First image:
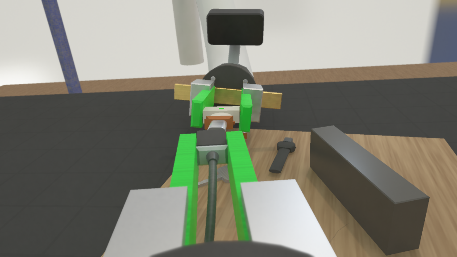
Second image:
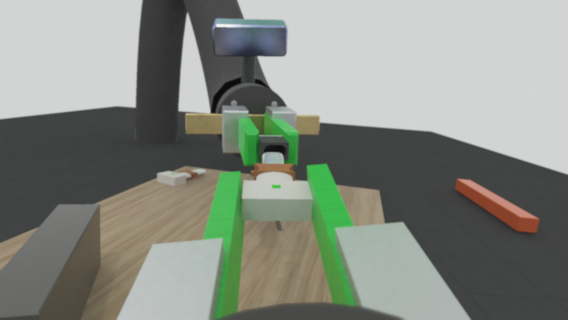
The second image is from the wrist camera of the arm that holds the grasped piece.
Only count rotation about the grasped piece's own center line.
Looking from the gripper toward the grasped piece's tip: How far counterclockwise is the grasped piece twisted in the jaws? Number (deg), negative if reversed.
-6
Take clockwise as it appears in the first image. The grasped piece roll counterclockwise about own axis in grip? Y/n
yes
